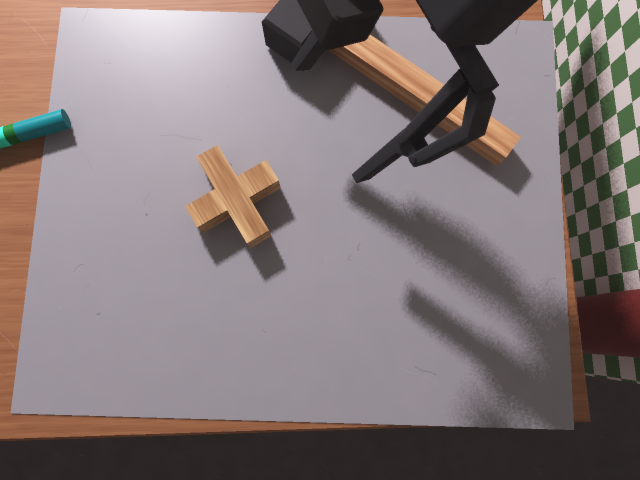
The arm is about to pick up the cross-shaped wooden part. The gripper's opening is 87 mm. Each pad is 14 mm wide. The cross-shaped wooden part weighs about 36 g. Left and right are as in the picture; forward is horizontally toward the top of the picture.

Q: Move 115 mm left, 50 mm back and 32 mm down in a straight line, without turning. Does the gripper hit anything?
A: No.
